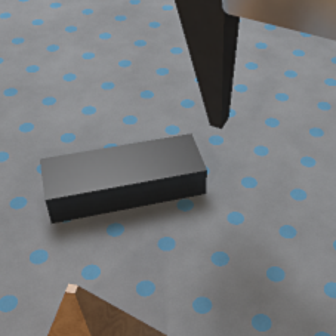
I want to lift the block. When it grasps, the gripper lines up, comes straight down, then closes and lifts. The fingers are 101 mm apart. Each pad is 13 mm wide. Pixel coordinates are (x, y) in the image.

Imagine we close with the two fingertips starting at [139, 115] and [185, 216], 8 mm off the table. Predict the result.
It's held firmly, and lifts cleanly.
